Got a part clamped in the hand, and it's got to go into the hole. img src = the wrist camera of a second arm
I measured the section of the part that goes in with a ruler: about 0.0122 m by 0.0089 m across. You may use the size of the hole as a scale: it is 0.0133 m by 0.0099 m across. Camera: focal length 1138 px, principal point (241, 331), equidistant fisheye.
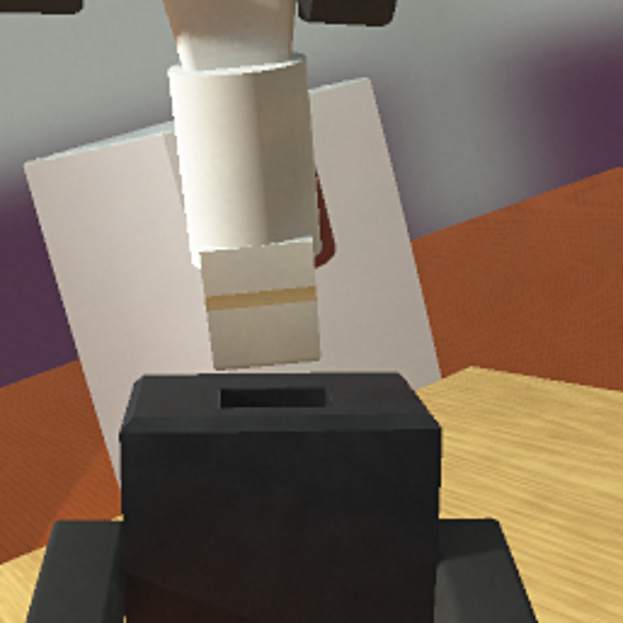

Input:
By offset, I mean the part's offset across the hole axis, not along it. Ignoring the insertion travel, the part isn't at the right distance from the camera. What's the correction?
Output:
Move it farther from the camera.

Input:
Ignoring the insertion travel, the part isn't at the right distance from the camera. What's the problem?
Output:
It's too close to the camera.

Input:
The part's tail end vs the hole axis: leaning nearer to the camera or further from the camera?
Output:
Nearer
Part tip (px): (265, 348)
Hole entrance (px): (275, 397)
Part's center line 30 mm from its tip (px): (241, 100)
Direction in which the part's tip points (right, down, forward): [0.10, 0.88, 0.47]
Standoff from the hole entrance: 0.68 cm
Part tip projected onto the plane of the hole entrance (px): (265, 405)
